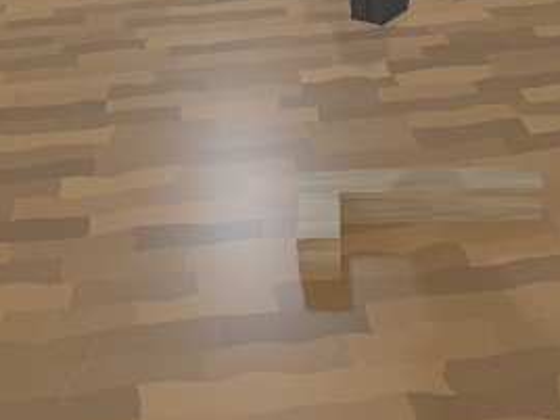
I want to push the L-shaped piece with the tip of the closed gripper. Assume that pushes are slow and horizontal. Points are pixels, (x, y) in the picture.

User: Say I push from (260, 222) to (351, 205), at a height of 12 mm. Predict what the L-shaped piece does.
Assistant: It slides along with almost no turn.
